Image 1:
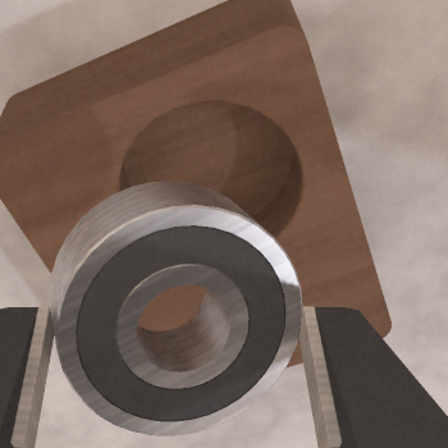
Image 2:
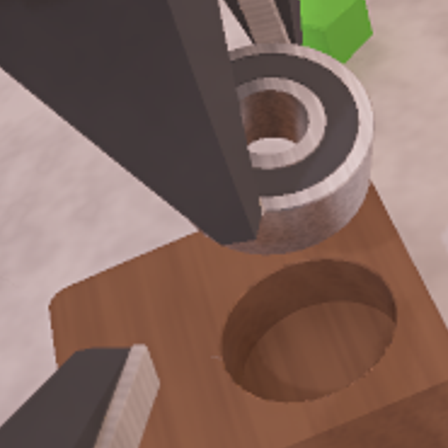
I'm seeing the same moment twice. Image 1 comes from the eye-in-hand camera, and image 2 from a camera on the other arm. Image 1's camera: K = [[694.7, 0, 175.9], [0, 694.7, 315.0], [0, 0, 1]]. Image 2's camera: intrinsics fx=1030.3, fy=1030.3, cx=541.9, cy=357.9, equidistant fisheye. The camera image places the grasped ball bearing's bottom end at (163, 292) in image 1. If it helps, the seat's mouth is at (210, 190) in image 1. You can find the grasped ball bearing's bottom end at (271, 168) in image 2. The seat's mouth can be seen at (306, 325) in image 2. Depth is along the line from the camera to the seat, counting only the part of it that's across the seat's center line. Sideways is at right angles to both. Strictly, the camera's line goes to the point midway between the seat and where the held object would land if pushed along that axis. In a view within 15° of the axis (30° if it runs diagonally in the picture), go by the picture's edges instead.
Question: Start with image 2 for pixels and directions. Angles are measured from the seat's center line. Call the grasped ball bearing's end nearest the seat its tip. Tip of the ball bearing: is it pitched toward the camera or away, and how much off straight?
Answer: Away, 18.2°

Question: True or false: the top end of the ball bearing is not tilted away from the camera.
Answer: True

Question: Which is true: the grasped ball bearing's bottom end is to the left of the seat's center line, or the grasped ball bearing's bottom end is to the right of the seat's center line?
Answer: Right

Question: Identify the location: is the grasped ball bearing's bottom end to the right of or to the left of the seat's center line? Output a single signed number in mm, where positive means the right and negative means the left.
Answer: 4

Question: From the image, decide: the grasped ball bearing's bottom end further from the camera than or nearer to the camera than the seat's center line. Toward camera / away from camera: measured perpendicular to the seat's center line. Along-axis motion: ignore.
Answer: Further

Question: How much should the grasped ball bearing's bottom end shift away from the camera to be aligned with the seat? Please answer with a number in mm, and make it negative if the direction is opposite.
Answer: -7

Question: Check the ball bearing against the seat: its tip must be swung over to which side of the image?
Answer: Right

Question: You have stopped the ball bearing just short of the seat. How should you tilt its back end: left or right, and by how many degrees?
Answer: Left, 9.1°
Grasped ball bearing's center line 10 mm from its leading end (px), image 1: (178, 319)
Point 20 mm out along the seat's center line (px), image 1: (215, 250)
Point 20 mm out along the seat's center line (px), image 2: (277, 254)
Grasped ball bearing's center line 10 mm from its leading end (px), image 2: (269, 134)
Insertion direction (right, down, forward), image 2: [0.08, 0.60, 0.79]
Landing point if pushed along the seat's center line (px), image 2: (317, 291)
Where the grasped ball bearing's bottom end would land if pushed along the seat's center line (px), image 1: (166, 184)

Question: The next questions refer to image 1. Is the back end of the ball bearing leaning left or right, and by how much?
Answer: Right, 13.4°
